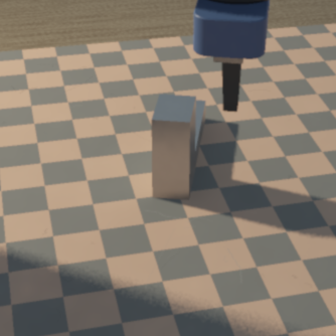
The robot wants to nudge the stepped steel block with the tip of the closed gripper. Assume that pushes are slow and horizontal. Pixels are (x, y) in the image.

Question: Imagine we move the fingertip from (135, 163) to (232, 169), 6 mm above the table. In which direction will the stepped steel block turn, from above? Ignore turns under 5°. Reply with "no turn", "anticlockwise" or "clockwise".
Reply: anticlockwise
